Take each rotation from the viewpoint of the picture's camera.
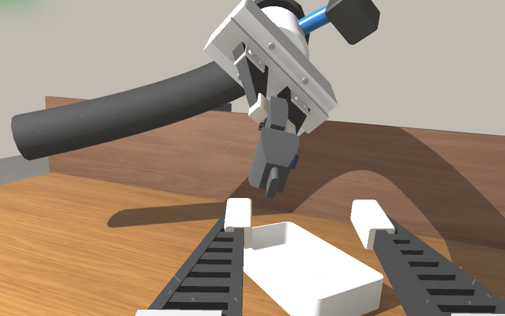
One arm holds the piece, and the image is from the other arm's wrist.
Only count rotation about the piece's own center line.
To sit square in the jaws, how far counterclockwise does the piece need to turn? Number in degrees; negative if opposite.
-32

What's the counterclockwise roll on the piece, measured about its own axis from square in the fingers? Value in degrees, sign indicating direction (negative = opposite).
32
